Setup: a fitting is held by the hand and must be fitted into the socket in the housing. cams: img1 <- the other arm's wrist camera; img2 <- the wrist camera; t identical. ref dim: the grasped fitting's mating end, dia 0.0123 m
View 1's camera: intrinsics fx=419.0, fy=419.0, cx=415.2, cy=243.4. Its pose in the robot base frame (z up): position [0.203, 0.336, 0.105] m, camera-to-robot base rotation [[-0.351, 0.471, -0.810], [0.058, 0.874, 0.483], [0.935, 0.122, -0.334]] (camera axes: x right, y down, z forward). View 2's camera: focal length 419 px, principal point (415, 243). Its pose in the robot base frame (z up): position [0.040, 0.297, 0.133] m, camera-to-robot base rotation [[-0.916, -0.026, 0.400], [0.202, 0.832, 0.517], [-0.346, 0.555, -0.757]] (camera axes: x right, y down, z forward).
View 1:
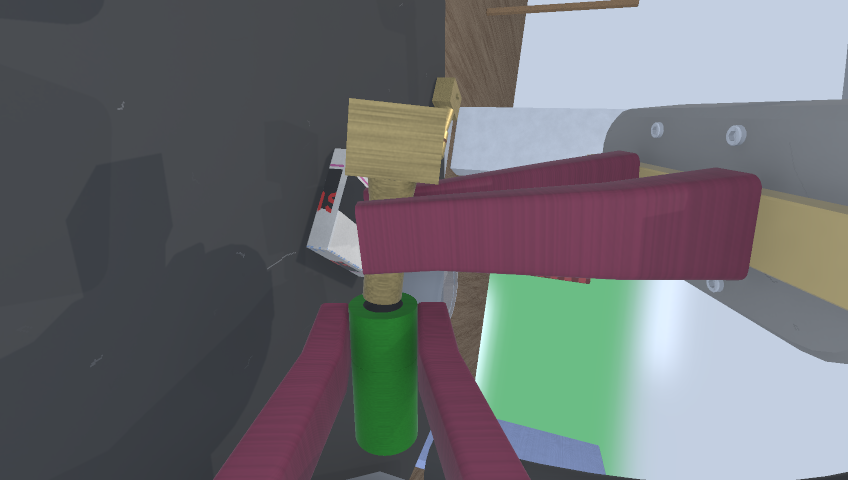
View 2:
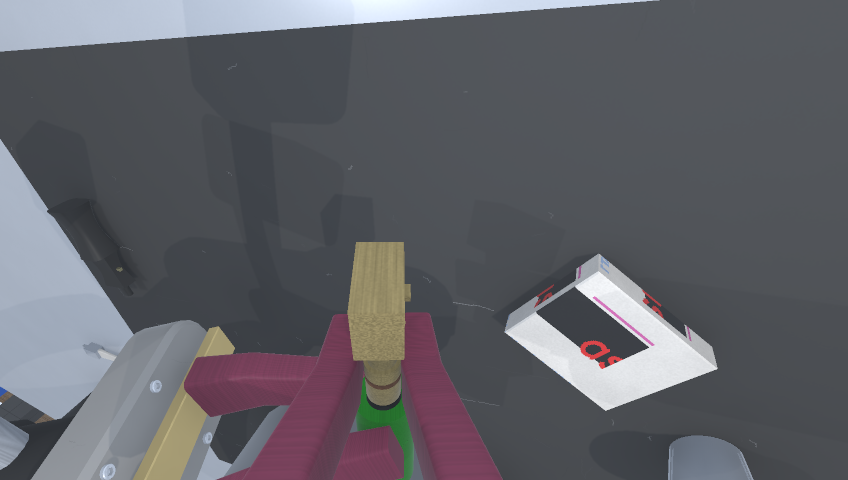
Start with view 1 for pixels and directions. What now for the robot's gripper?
Tilt the fitting's tail end 6° left, pivoting on its tip. Then guide it straight in.
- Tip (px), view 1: (382, 297)
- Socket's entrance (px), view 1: (383, 303)
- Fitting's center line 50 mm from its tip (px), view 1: (396, 134)
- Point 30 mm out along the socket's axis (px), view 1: (380, 211)
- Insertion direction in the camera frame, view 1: [0.00, 0.96, 0.29]
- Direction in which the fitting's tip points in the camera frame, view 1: [-0.10, 0.96, 0.27]
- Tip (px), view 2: (383, 389)
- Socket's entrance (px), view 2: (384, 394)
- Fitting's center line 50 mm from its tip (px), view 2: (379, 294)
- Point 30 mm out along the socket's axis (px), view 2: (380, 336)
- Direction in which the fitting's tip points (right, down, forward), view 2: [-0.03, 0.75, 0.66]
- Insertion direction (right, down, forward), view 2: [-0.01, 0.82, 0.57]
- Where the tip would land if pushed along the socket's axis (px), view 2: (383, 394)
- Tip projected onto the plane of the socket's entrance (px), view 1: (382, 303)
